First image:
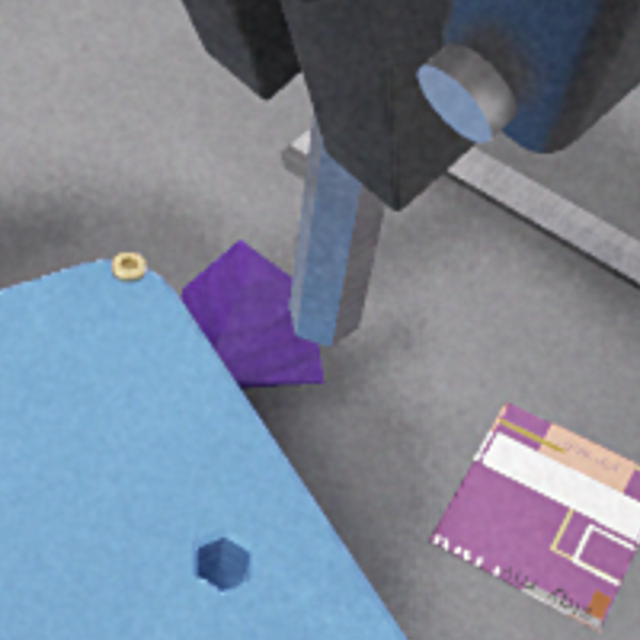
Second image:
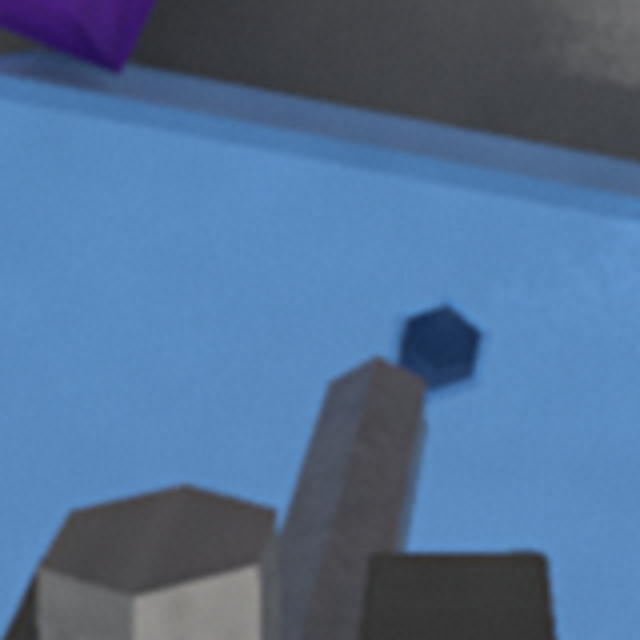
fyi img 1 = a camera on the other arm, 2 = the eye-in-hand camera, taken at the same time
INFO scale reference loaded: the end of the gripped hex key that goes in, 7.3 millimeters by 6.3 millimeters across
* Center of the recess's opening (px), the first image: [225, 560]
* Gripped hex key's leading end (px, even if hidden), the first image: [323, 319]
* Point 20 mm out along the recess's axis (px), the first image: [247, 476]
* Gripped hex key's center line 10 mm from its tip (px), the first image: [333, 258]
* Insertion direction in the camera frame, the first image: [-0.01, 0.57, 0.82]
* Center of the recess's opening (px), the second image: [438, 349]
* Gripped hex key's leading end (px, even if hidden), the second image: [378, 405]
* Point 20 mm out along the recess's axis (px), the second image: [418, 407]
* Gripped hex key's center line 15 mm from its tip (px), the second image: [352, 509]
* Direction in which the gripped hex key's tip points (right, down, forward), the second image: [-0.04, -0.15, 0.99]
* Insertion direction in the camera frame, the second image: [-0.03, 0.00, 1.00]
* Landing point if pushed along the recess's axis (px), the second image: [432, 281]
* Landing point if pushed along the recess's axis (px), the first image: [258, 534]
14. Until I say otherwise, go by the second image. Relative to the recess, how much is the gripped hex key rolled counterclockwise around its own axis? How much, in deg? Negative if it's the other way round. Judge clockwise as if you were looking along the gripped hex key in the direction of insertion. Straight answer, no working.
+11
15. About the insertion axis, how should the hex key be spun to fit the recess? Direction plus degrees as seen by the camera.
CW 11°
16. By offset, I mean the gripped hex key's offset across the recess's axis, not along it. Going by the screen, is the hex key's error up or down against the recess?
The error is up on the screen.
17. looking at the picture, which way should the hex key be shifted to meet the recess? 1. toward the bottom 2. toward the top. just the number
1
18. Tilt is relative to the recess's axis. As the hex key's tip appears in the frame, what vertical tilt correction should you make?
Tip tilted down
